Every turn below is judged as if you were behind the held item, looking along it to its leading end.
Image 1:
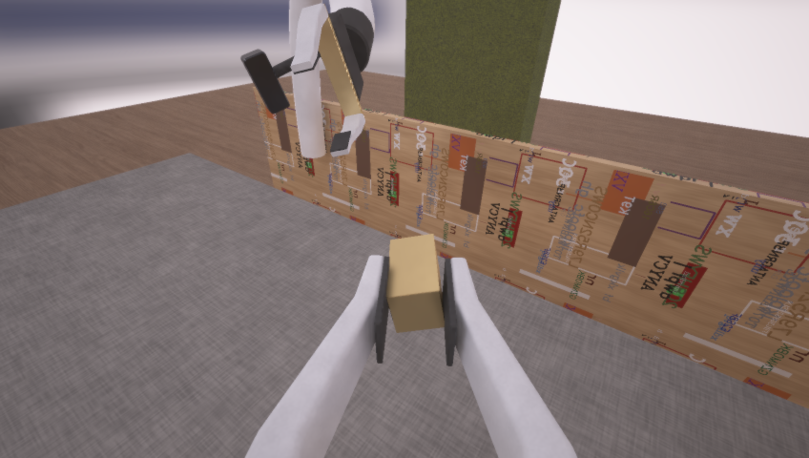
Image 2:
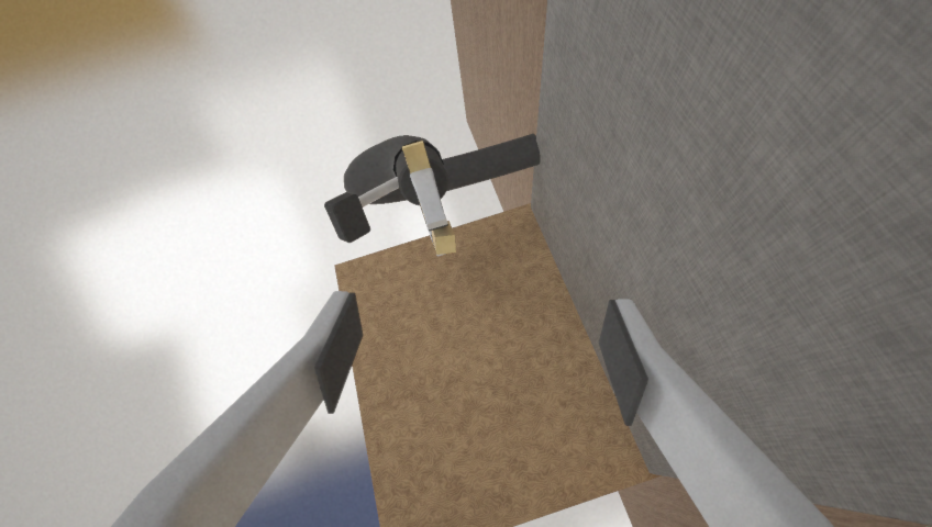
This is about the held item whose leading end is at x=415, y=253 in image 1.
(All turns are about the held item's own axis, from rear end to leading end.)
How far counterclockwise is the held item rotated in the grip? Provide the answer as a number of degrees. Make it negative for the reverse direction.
10
